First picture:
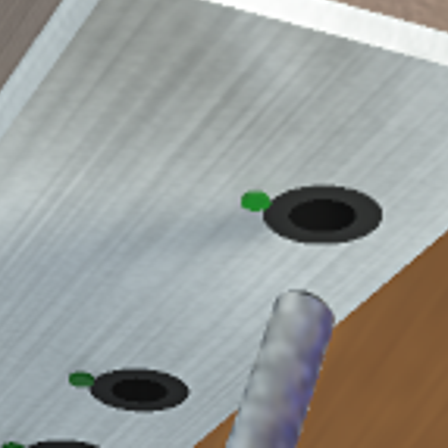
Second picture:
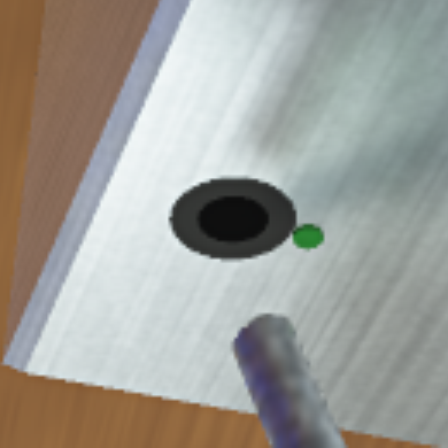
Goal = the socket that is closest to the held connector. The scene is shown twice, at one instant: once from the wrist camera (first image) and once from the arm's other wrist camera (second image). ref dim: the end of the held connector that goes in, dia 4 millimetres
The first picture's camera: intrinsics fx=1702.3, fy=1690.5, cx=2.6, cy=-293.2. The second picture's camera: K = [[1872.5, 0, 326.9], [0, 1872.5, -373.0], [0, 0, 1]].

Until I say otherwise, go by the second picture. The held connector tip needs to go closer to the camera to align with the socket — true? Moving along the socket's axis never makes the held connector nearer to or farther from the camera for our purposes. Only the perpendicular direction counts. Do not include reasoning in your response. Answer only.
Yes
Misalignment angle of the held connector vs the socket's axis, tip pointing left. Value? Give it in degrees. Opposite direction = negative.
20
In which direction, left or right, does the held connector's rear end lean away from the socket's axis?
Right
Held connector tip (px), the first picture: (308, 303)
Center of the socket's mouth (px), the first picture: (322, 215)
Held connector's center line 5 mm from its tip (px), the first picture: (285, 370)
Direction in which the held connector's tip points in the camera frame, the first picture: [0.40, -0.63, 0.67]
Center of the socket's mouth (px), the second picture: (233, 218)
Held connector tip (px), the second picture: (259, 329)
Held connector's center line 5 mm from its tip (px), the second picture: (288, 398)
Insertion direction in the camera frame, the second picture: [-0.04, -0.56, 0.83]
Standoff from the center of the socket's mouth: 7.2 mm
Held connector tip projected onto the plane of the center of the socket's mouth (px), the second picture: (258, 232)
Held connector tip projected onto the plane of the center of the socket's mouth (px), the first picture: (301, 203)
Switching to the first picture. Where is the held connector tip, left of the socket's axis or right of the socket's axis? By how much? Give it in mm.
Left, 1.4 mm
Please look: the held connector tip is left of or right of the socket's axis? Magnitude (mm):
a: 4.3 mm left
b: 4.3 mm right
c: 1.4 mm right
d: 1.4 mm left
d
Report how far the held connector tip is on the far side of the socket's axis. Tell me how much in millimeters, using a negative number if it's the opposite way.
-1.6
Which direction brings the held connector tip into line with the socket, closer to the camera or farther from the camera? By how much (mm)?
Farther, 1.6 mm
